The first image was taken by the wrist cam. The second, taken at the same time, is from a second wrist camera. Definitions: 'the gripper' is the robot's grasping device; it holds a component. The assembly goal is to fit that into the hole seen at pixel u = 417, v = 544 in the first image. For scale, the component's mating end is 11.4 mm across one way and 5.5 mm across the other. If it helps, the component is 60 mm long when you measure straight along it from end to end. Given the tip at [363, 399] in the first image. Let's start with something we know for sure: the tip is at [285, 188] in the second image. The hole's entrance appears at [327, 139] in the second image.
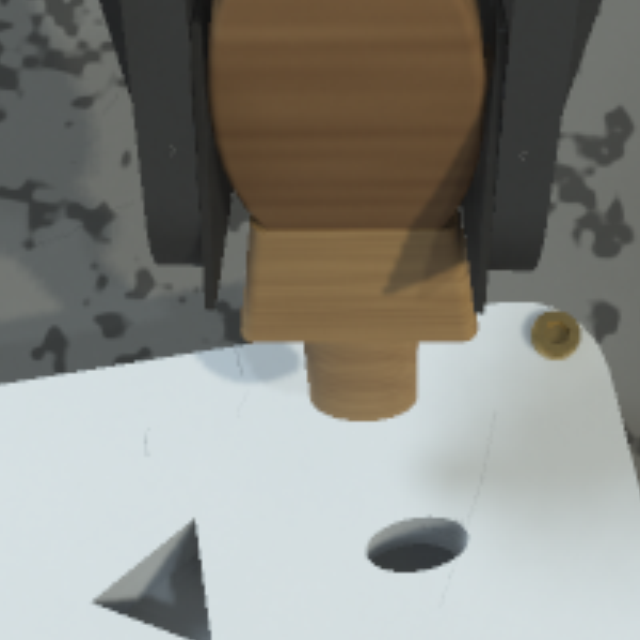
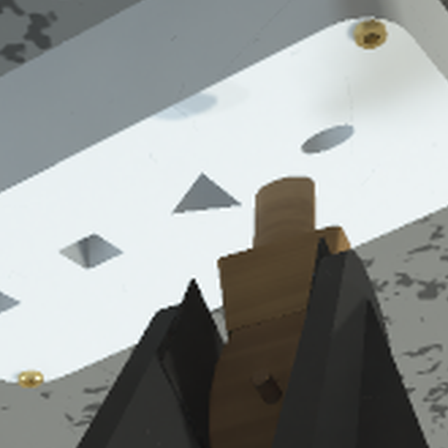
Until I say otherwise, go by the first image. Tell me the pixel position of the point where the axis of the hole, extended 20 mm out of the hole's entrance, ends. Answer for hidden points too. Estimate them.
[428, 506]

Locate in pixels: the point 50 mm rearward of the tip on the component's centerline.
[346, 61]

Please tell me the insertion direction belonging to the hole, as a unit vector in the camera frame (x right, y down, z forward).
[-0.01, 0.36, 0.93]

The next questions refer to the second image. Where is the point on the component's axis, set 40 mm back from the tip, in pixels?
[282, 365]

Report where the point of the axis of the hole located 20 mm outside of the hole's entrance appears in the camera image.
[342, 224]

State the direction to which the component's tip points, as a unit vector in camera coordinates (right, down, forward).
[-0.07, -0.65, 0.76]

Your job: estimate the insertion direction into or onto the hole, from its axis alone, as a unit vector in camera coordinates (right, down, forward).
[-0.18, -0.79, 0.59]

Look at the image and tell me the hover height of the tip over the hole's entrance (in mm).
17.0 mm

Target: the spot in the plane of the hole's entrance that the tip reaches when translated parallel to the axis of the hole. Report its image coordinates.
[274, 115]

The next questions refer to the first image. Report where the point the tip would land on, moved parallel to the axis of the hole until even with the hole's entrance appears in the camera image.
[361, 441]

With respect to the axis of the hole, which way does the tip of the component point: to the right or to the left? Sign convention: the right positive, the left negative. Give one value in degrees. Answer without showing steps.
+2.5

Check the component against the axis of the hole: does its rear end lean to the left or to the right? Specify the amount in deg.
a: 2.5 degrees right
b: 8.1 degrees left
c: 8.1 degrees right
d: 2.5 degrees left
d

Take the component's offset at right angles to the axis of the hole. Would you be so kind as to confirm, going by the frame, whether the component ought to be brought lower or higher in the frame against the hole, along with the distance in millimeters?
Lower, 12.0 mm

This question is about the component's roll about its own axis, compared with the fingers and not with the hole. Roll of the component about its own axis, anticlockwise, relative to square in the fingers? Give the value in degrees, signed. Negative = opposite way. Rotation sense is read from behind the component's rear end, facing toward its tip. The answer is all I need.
-0.3

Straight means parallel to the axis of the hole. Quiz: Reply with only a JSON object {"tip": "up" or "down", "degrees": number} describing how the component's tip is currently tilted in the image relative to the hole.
{"tip": "down", "degrees": 13.7}

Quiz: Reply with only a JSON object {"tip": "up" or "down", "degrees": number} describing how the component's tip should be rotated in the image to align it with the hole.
{"tip": "up", "degrees": 13.7}

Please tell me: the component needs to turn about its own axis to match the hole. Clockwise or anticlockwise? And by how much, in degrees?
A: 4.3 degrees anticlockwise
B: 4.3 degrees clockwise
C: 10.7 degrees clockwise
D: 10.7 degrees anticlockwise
D

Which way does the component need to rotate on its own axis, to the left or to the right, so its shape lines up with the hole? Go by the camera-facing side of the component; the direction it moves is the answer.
right

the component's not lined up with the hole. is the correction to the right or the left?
to the right

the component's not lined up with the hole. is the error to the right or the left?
to the left
